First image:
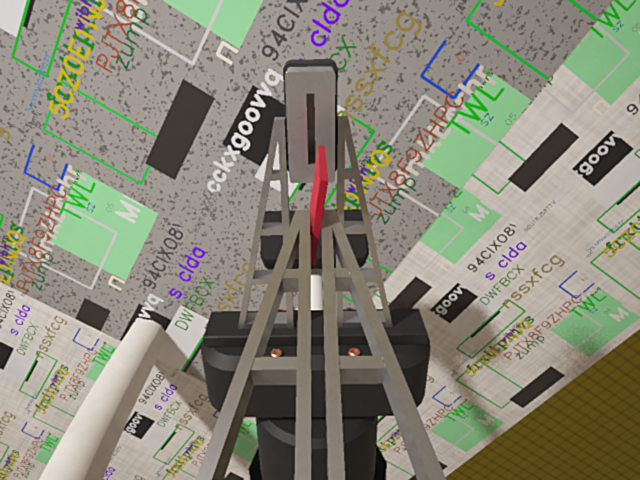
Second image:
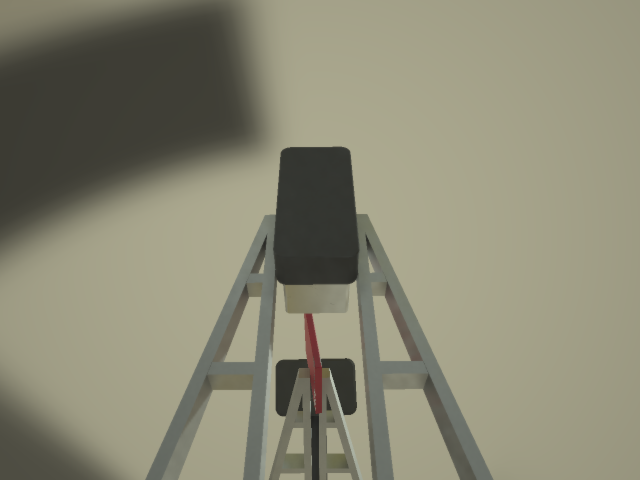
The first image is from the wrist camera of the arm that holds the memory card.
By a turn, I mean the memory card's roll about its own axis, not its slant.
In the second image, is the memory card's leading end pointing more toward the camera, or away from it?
toward
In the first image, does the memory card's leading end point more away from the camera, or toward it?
away
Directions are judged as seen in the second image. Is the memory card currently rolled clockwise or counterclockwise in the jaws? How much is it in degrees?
counterclockwise, 9°
